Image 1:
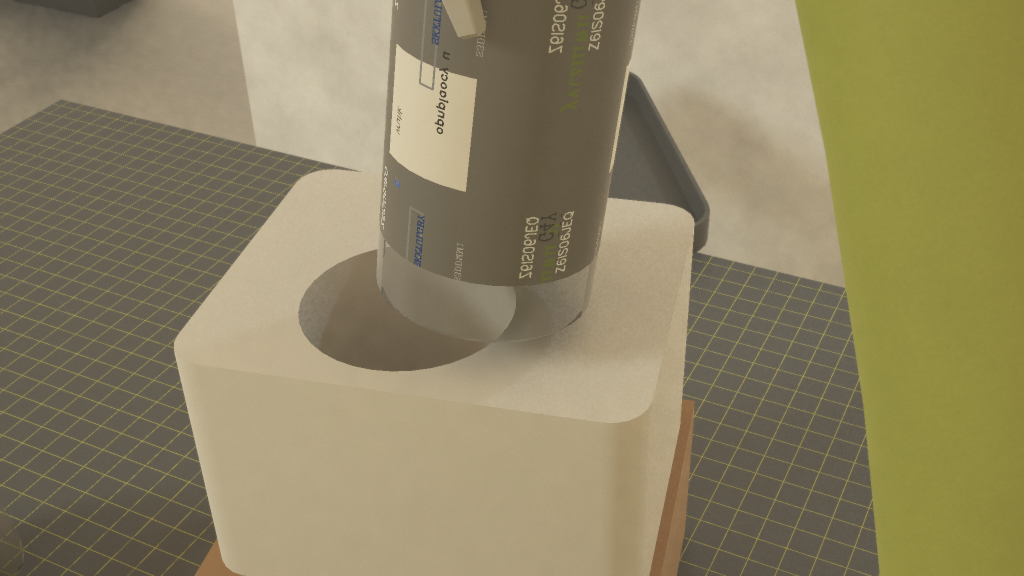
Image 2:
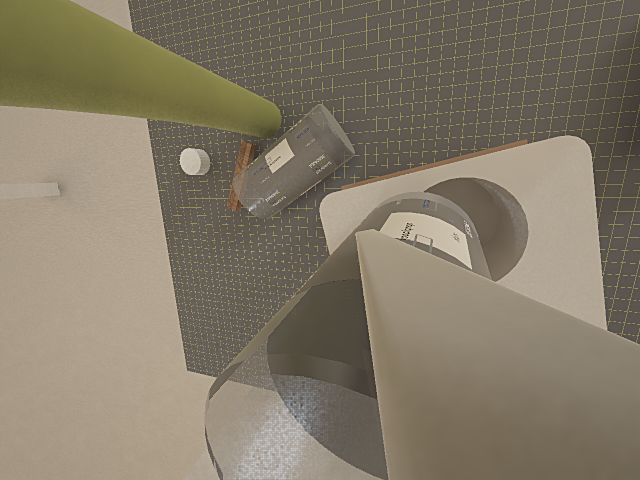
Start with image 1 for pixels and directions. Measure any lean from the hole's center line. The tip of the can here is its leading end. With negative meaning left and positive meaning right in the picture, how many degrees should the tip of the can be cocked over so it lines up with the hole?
8°

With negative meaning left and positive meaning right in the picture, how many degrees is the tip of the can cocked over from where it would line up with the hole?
-8°

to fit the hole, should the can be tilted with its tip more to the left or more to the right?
right

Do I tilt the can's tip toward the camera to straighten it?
No.

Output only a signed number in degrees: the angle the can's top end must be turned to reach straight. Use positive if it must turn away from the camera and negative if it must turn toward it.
-3

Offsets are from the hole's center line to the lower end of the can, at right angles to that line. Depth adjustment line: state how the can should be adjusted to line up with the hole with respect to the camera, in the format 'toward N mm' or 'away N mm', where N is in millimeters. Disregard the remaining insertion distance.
away 9 mm

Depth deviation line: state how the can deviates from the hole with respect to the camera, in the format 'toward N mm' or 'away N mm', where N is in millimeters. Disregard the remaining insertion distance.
toward 9 mm

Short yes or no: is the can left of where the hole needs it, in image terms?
No

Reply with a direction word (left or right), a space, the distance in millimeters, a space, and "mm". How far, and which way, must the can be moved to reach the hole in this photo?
left 23 mm
